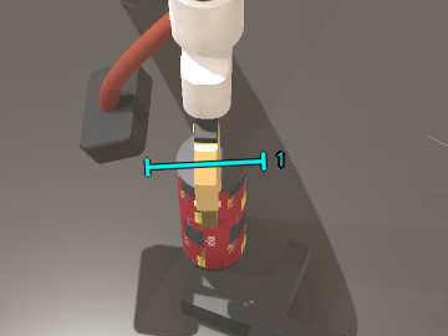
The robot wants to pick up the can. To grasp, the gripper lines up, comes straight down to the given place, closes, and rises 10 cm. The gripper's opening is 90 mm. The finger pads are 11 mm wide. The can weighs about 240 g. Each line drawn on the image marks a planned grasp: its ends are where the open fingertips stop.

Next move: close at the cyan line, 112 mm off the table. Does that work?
Yes
